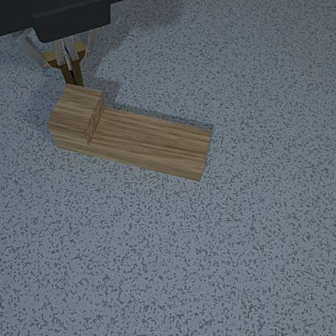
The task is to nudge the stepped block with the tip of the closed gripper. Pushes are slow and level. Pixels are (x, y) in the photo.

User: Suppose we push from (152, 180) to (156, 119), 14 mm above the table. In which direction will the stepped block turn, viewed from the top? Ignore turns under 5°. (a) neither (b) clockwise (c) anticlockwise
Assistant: c
